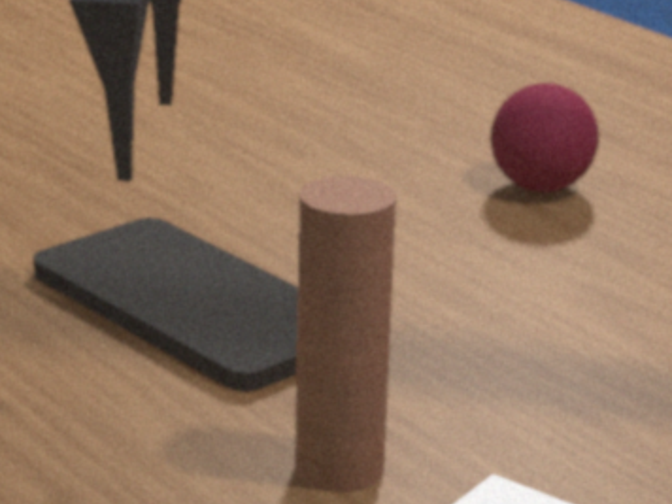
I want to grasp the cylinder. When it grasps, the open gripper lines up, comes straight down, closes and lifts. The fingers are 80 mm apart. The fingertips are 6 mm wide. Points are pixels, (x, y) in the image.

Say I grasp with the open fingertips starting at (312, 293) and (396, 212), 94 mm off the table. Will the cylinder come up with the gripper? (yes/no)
yes
